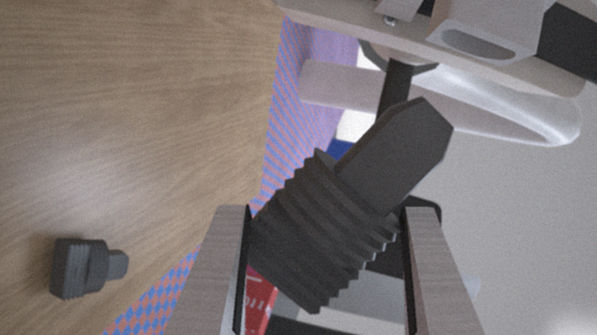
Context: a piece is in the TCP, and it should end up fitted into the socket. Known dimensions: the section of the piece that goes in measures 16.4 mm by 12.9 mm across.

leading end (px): (437, 112)
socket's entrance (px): (477, 45)
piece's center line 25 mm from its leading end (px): (358, 192)
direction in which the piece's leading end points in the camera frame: [0.67, -0.69, -0.26]
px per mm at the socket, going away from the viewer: 1.3
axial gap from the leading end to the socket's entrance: 17.2 mm
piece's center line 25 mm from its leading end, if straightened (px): (406, 223)
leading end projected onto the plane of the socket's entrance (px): (456, 38)
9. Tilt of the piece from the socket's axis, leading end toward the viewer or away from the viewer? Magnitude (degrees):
3° toward
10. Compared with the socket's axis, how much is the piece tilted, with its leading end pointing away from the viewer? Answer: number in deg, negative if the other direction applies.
-3
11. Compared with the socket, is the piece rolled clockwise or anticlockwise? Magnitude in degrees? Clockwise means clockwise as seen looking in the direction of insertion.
0°
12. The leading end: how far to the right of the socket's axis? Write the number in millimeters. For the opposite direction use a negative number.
-4.8
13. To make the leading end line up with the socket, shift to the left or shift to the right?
right
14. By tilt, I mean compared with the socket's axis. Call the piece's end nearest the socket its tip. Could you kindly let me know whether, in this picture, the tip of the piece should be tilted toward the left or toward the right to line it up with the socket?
The tip should be tilted toward the left.
